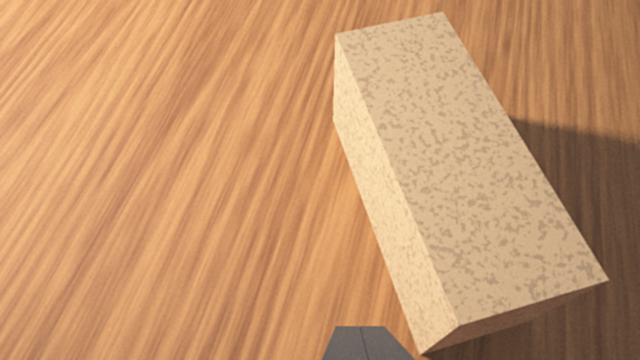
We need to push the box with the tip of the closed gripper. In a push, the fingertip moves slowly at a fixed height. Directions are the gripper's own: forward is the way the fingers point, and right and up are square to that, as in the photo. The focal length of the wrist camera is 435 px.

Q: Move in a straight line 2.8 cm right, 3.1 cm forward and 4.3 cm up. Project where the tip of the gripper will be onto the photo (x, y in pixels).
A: [435, 172]

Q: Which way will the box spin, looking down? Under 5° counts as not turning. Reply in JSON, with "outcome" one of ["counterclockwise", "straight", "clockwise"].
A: {"outcome": "counterclockwise"}

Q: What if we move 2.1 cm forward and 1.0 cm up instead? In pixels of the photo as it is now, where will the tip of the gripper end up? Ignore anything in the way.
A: [354, 274]

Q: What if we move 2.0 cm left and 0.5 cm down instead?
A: [290, 351]

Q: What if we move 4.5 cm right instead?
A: [520, 333]
